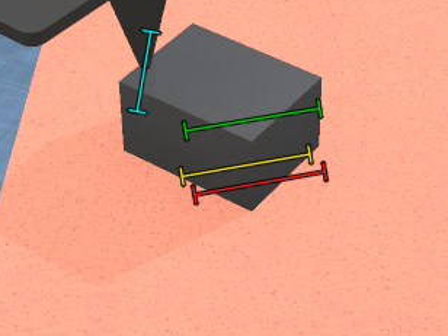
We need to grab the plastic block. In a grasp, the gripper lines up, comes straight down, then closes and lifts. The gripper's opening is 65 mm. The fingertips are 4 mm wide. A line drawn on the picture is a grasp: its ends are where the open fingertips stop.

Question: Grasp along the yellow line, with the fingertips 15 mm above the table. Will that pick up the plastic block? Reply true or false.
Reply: false
